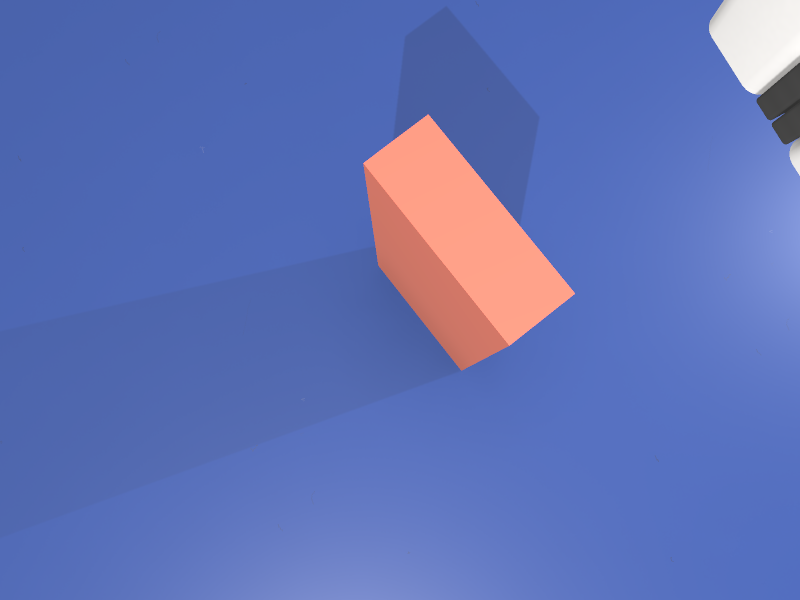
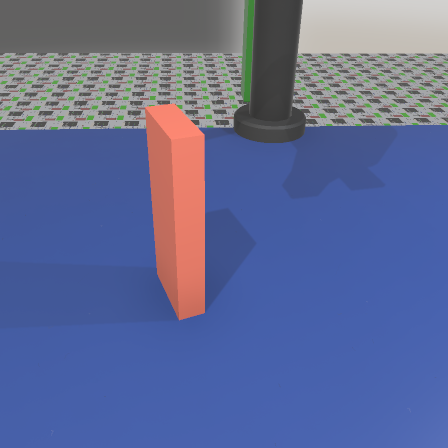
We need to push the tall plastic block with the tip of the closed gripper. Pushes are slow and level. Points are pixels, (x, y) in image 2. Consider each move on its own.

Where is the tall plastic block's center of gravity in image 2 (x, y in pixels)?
[176, 216]

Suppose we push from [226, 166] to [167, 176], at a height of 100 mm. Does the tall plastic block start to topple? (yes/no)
yes

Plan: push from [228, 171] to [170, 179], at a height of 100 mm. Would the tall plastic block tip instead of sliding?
Yes.
